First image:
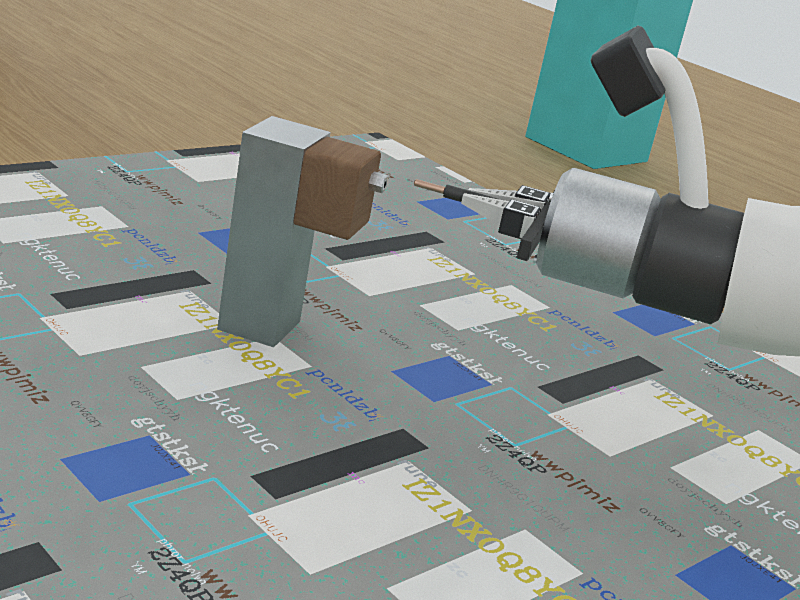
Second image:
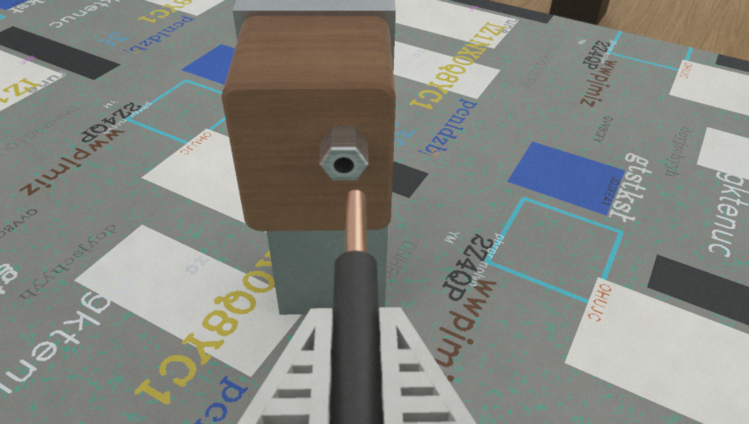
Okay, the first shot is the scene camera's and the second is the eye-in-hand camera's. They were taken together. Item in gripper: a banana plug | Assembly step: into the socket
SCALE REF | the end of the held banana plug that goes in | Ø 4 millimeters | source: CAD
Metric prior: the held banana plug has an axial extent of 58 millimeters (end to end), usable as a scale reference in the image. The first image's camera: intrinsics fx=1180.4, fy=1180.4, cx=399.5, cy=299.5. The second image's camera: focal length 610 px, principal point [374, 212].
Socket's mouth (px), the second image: [343, 165]
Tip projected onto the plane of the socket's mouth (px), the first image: [388, 174]
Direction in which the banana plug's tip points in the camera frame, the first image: [-0.94, -0.28, 0.21]
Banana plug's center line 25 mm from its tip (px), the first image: [457, 194]
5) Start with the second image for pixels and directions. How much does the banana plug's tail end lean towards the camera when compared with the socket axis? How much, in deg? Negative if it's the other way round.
0
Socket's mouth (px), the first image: [385, 184]
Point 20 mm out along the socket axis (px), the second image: [342, 229]
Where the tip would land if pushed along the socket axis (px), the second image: [355, 146]
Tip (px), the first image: [414, 182]
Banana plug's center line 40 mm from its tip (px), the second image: [356, 377]
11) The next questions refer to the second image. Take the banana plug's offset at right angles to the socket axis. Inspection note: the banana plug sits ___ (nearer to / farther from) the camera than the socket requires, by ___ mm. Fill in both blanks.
Nearer to, 5.0 mm
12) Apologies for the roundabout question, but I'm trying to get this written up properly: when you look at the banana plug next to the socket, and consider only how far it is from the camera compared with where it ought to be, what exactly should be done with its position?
Move it farther from the camera
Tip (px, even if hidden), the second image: [355, 195]
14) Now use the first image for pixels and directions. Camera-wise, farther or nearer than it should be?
Farther
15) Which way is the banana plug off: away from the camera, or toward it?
away
